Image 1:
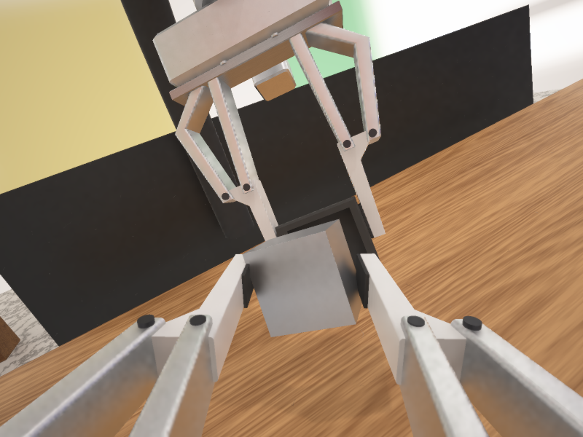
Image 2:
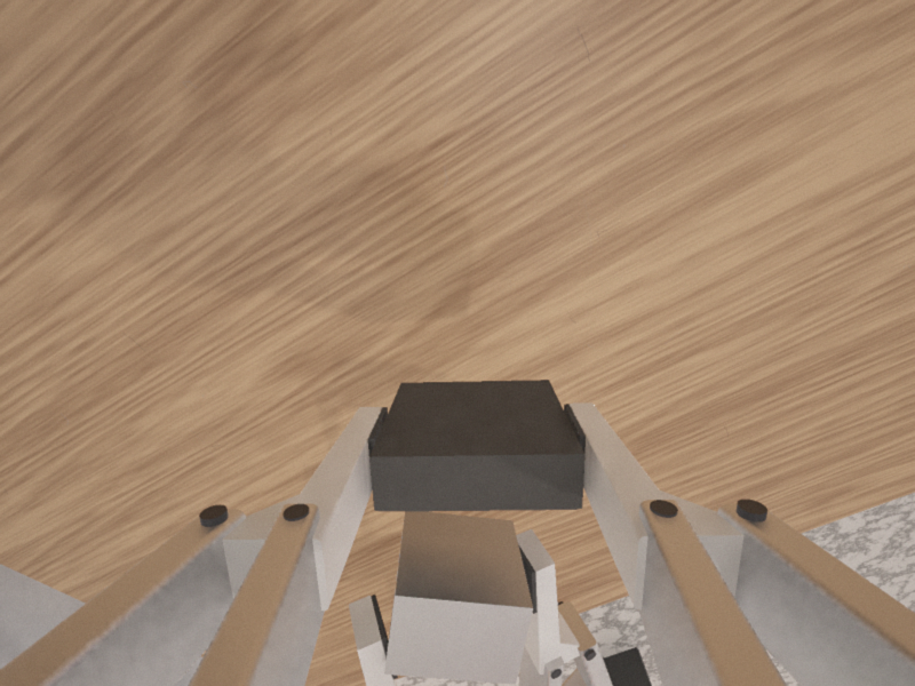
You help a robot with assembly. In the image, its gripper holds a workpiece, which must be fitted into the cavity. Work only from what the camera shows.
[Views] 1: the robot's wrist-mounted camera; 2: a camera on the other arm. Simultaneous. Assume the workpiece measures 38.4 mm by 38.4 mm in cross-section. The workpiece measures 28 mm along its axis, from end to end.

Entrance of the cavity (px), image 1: (329, 250)
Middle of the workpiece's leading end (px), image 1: (314, 266)
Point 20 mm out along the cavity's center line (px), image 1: (327, 258)
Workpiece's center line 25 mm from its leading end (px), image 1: (298, 285)
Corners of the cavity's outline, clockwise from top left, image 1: (287, 231), (349, 207), (374, 270), (311, 291)
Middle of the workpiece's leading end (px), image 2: (461, 553)
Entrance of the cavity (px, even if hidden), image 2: (478, 464)
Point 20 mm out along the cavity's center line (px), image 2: (480, 522)
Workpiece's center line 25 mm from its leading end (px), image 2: (450, 616)
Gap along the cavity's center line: 3.08 cm
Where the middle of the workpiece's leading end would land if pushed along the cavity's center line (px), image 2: (458, 464)
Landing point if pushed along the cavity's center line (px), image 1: (320, 253)
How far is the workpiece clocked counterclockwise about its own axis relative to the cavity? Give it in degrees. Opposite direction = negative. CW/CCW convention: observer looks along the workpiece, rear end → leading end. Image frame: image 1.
-4
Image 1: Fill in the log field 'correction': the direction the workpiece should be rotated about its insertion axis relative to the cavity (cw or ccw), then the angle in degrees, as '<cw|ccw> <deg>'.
ccw 4
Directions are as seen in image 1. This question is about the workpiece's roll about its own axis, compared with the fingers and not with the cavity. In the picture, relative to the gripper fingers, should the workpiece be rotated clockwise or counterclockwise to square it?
It should be rotated clockwise.
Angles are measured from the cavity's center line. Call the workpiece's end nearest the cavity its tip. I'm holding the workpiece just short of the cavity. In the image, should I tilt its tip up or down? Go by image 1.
Down
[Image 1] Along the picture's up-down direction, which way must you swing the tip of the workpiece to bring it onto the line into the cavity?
Downward
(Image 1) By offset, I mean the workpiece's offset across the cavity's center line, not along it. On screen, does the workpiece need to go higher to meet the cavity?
Yes
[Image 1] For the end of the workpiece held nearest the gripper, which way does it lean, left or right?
left
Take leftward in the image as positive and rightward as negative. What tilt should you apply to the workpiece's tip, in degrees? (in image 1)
9°
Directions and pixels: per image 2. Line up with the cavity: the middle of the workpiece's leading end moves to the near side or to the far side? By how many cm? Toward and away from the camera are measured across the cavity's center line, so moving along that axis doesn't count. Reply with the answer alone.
Far side, 0.02 cm
